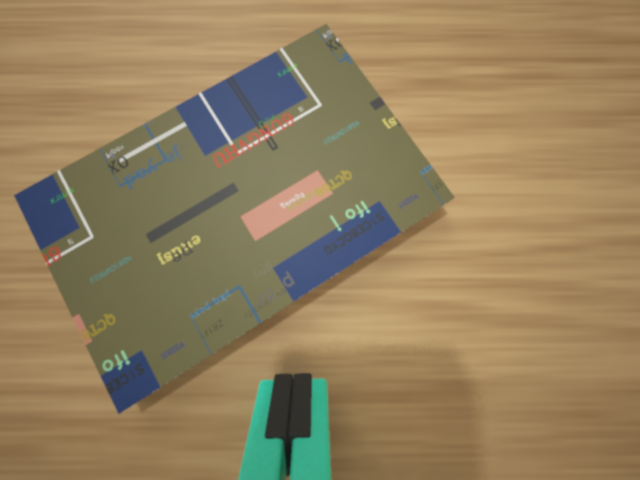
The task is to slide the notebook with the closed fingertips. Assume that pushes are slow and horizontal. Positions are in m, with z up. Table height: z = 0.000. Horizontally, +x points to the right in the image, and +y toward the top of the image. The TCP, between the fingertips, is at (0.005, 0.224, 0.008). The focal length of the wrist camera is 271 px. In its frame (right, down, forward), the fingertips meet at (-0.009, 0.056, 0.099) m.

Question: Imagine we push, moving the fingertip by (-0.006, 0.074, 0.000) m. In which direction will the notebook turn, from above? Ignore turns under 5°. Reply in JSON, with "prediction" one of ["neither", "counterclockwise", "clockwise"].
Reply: {"prediction": "counterclockwise"}
